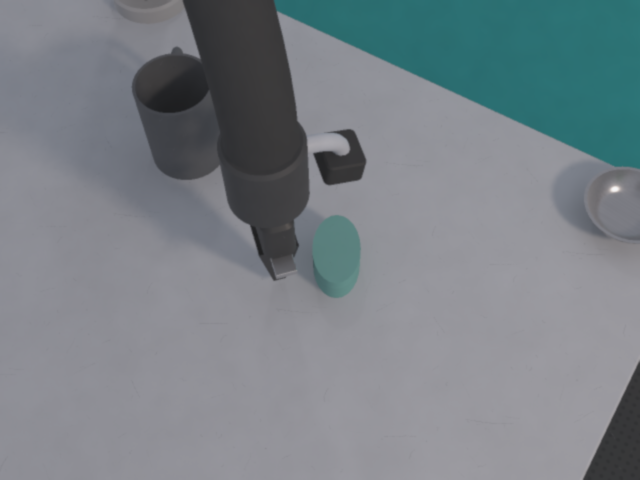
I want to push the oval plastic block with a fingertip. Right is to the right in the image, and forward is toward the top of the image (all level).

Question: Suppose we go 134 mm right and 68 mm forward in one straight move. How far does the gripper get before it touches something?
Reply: About 25 mm
